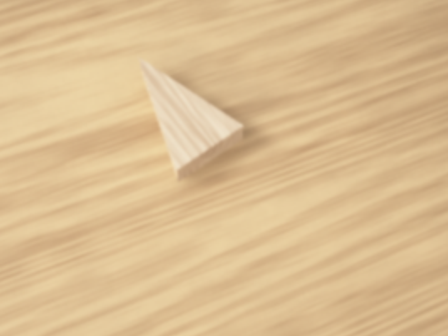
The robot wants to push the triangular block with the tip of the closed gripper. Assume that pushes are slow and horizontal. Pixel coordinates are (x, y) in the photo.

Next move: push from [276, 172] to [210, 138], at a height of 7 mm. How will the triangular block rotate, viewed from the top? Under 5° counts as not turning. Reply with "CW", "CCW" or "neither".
neither
